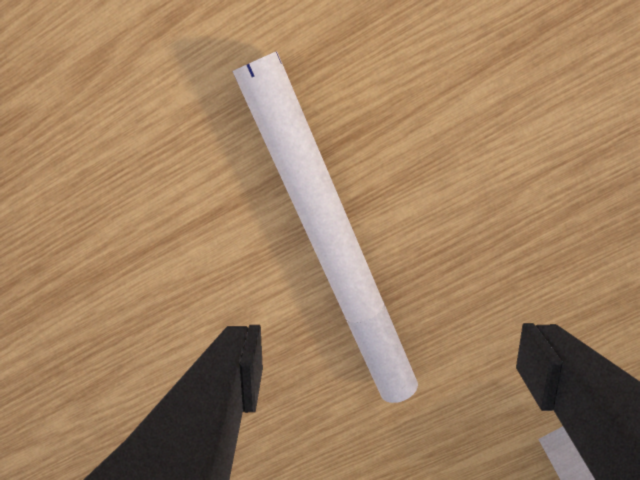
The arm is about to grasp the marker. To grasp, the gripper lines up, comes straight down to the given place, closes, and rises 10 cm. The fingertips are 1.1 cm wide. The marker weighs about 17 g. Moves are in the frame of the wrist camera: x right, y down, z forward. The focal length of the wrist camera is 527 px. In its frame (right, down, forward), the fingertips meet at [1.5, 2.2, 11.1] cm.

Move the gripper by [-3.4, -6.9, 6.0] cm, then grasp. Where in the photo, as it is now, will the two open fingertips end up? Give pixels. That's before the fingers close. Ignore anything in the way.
[177, 96] and [344, 96]

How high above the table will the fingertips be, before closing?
1.4 cm

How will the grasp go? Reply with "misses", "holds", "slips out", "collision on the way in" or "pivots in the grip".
slips out

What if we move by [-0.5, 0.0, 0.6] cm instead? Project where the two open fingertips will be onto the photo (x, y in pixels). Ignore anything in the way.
[241, 341] and [485, 340]

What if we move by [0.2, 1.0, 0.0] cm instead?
[271, 396] and [527, 394]

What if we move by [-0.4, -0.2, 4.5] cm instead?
[264, 310] and [446, 309]

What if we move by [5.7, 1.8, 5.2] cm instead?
[463, 370] and [637, 369]
